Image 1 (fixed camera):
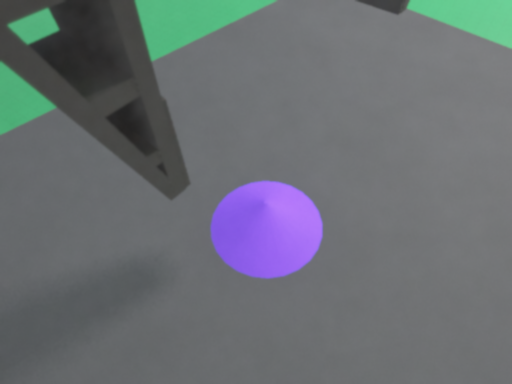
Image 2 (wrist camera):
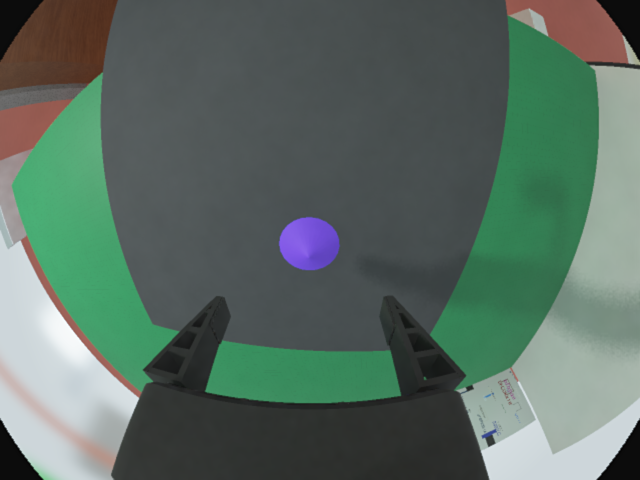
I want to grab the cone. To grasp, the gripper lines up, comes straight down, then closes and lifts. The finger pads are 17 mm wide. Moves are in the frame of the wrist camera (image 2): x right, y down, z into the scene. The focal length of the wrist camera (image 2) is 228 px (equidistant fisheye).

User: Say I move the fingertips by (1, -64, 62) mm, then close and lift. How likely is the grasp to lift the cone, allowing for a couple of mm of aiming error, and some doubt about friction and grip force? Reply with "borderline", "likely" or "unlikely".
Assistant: unlikely

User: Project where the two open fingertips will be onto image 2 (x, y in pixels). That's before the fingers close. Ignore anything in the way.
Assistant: (254, 215) and (363, 213)

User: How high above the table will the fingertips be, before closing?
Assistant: 12 mm
